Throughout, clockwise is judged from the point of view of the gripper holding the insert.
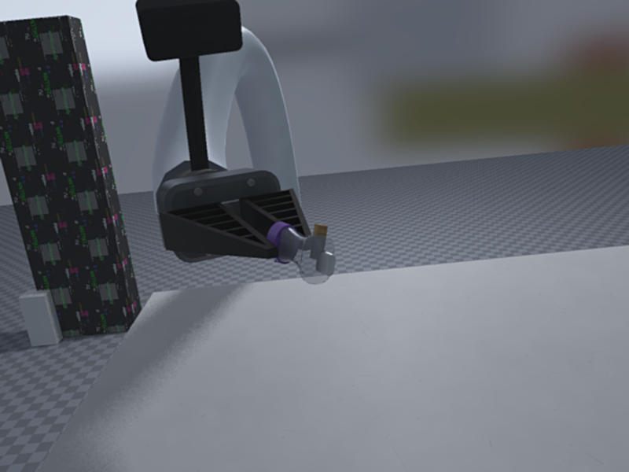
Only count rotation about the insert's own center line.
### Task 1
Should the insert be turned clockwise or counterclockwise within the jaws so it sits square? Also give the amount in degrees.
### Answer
17° clockwise
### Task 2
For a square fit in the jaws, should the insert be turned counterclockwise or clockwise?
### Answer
clockwise
